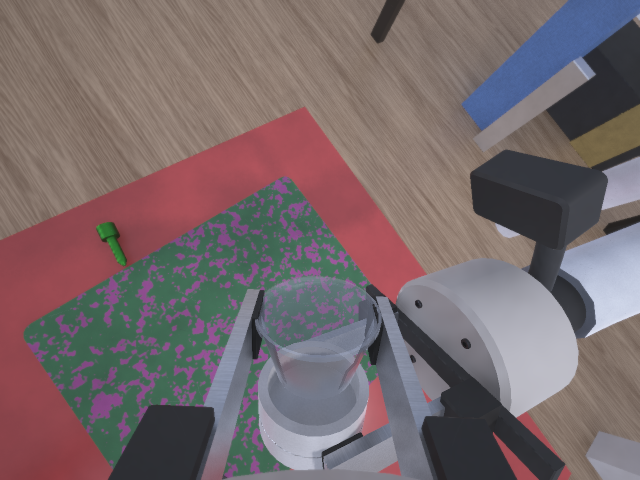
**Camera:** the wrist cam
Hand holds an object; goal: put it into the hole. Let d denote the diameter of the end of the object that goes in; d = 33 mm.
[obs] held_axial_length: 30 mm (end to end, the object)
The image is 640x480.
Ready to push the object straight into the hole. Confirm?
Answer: Yes. It's lined up and straight, so slide it straight in.
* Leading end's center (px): (315, 365)
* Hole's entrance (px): (313, 380)
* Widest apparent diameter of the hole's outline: 92 px
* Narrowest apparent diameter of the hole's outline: 78 px
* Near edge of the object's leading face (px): (312, 399)
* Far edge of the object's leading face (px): (317, 337)
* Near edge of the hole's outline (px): (310, 425)
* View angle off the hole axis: 40°
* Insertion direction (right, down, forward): [-0.06, 0.91, 0.41]
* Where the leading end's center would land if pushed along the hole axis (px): (313, 386)
